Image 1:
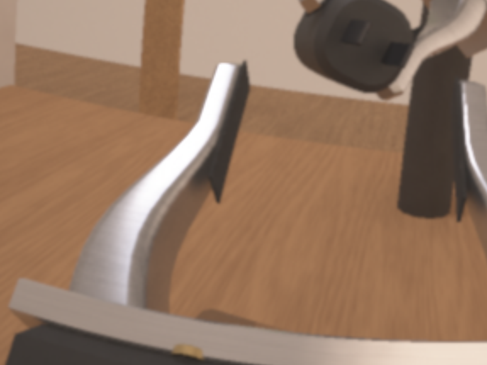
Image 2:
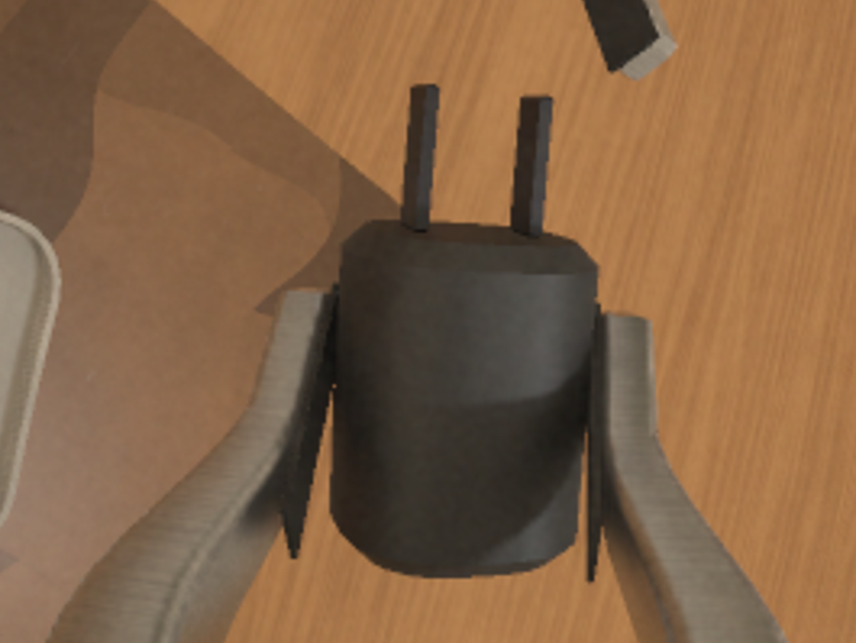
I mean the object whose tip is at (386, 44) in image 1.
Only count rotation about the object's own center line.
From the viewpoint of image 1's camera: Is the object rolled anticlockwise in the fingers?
yes
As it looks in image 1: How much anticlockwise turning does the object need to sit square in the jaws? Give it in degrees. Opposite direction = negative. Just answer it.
-22
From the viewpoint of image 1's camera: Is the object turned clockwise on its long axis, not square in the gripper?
no
